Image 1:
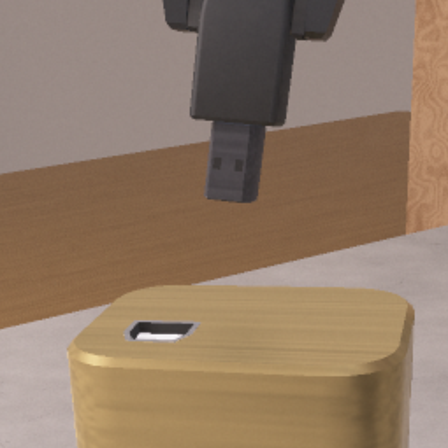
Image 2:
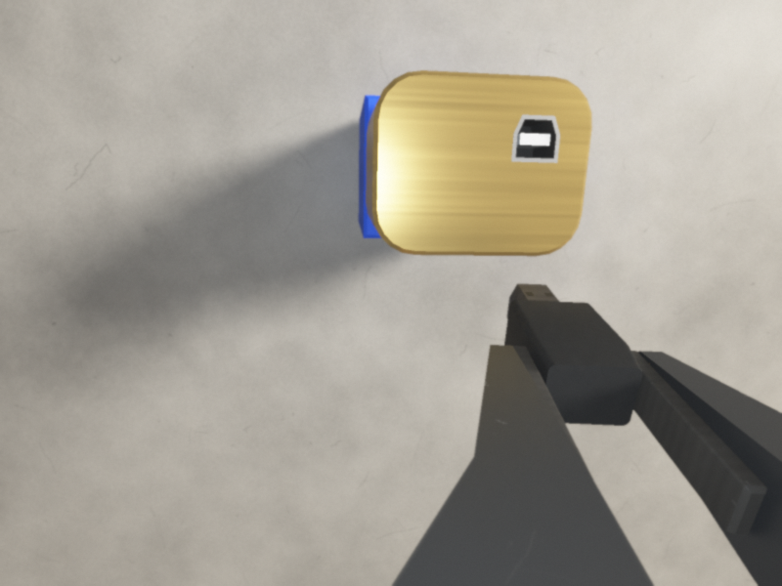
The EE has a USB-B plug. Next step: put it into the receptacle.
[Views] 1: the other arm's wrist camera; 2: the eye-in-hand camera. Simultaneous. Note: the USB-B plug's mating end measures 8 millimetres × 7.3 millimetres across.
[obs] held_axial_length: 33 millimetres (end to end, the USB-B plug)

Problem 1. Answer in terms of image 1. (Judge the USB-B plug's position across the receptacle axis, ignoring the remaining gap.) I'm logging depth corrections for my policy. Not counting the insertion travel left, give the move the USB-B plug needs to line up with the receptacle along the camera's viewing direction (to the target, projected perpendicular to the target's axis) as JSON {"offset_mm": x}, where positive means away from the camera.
{"offset_mm": -29.8}
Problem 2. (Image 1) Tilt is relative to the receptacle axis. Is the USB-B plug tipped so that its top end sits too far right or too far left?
right
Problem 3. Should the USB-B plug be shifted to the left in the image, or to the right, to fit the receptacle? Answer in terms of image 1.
It should be shifted to the left.
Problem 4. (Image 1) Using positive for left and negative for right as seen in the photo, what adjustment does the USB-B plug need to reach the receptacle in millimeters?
+11.3 mm
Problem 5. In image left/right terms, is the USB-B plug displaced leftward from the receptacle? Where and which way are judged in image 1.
No
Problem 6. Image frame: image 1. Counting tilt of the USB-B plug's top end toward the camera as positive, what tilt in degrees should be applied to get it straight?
6°
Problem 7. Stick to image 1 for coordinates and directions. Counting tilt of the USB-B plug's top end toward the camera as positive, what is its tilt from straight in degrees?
-6°
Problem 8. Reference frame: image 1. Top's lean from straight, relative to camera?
6° away from the camera.
